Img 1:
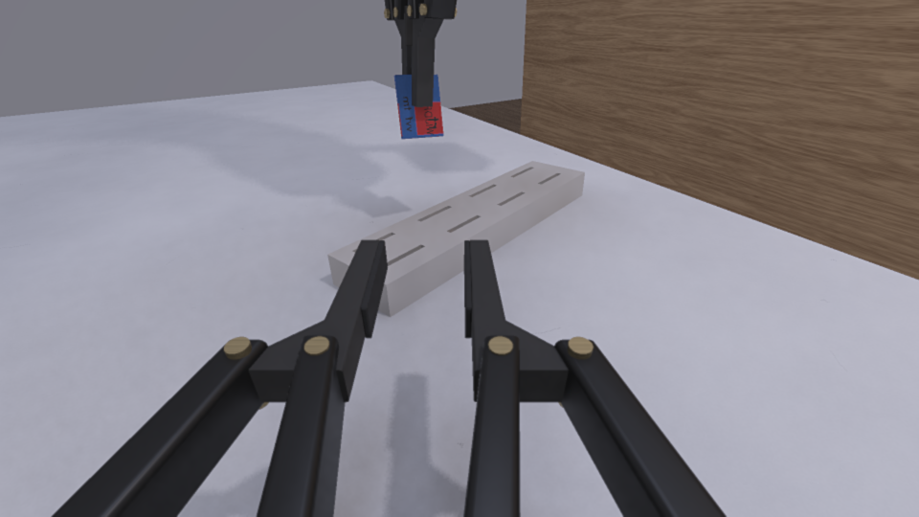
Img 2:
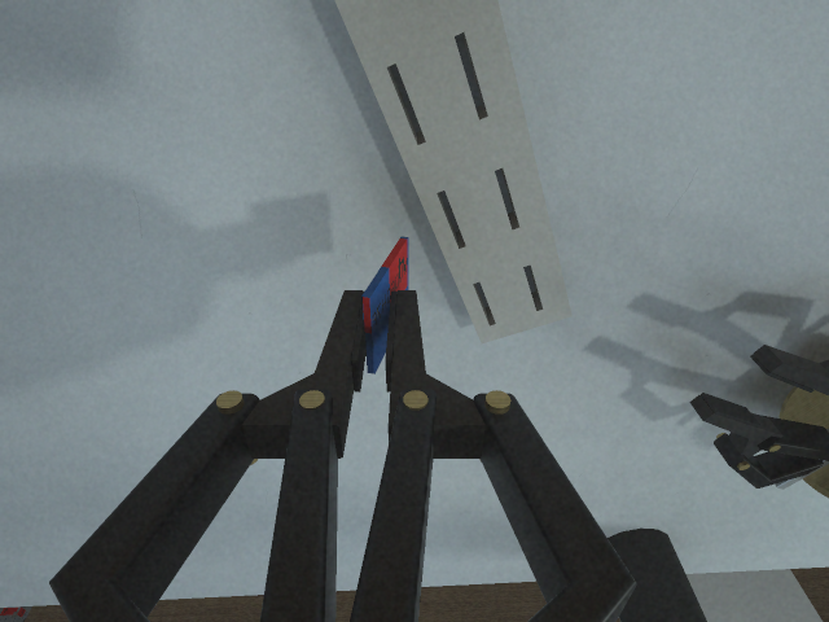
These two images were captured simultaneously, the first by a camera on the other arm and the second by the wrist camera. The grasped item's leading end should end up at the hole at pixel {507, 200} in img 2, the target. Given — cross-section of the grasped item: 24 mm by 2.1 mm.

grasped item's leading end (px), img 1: (423, 137)
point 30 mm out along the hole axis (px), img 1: (463, 168)

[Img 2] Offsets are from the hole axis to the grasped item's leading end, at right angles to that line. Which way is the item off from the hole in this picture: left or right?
left

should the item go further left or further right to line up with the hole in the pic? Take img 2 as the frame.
further right
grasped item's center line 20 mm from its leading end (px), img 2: (384, 310)
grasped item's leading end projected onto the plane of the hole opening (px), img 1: (427, 201)
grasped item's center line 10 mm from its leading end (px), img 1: (421, 118)
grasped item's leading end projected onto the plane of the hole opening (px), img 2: (403, 214)
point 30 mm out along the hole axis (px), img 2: (526, 244)
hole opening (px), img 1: (464, 223)
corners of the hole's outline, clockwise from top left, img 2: (494, 170), (502, 167), (519, 227), (512, 230)

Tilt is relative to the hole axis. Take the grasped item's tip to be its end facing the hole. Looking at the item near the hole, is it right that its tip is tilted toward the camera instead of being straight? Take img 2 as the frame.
No

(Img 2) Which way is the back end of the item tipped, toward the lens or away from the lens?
Toward the lens

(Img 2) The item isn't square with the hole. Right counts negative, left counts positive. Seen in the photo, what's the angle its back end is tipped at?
15°

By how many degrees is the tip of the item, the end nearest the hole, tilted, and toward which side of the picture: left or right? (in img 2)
15° to the right
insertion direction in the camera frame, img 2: [-0.04, -0.63, 0.77]
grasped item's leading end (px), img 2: (405, 273)

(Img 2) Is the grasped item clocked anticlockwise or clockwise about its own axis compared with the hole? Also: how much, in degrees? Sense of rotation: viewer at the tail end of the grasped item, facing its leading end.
22° clockwise

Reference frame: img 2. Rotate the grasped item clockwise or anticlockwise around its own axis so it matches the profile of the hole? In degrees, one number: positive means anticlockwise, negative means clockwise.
+22
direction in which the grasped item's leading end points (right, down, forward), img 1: [0.09, 0.97, 0.22]
